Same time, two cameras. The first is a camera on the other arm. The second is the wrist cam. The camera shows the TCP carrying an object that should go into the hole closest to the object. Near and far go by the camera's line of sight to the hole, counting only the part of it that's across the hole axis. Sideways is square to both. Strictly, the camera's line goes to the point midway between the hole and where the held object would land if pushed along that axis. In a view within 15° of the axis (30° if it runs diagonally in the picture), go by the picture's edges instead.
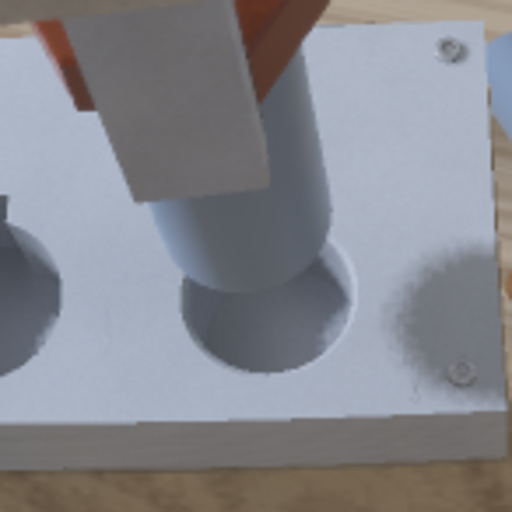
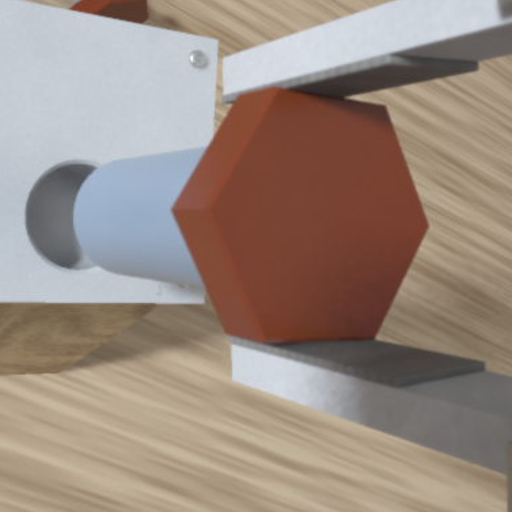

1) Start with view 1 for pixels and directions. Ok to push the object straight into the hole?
Yes. It's lined up and straight, so guide it straight in.
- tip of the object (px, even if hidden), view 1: (247, 220)
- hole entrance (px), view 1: (268, 293)
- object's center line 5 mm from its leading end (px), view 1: (241, 202)
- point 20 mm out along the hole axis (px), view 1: (248, 228)
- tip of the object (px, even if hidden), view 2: (124, 217)
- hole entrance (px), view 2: (81, 216)
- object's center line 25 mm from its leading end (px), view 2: (187, 217)
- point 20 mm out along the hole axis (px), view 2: (118, 217)
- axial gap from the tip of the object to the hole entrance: 22.3 mm
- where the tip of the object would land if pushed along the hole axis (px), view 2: (81, 216)
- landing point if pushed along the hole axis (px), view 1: (269, 293)
